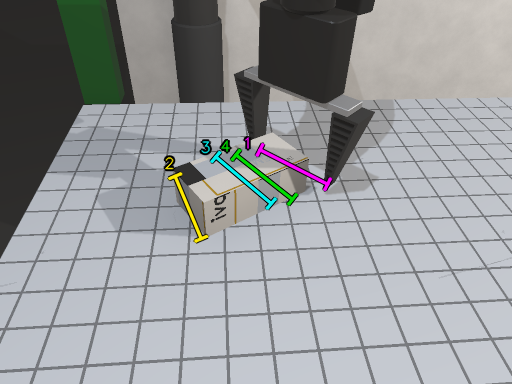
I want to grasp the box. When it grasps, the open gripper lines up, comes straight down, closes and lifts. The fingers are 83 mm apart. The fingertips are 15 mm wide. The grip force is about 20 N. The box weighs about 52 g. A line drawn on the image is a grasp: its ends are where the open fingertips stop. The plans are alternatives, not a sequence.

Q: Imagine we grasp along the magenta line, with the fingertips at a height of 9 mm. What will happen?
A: It slips out as the fingers close.

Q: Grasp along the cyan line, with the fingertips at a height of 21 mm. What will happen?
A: It's held firmly, and lifts cleanly.

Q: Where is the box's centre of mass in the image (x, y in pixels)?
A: (242, 180)
